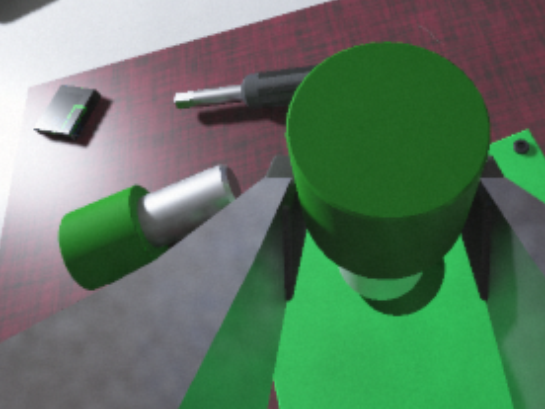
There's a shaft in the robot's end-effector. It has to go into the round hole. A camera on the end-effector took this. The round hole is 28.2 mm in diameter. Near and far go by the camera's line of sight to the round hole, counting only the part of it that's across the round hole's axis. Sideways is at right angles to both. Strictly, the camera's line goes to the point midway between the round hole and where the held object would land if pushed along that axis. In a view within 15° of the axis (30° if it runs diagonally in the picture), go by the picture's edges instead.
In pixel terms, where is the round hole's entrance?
(398, 266)
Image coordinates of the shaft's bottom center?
(381, 256)
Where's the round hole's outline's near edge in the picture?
(420, 309)
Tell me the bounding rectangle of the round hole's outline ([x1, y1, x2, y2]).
[353, 221, 445, 315]
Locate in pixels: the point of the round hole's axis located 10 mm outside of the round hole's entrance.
(392, 255)
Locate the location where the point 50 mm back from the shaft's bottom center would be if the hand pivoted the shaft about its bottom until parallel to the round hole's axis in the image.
(336, 173)
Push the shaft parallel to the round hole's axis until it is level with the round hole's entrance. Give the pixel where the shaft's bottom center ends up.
(397, 286)
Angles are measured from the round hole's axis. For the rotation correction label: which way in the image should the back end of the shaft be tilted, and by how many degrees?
Left, 10°
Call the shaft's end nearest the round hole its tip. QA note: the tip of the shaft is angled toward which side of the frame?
Left
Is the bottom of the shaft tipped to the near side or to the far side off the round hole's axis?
Far side
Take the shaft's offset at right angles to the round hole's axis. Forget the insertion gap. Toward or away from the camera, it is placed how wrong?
Too much toward the camera
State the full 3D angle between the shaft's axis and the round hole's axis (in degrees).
11°
